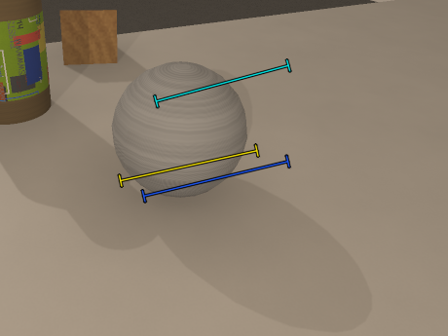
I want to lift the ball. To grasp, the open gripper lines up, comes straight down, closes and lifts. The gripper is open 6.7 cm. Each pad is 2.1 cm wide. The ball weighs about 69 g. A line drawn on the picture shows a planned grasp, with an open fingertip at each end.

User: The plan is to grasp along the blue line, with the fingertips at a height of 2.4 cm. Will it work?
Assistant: No.
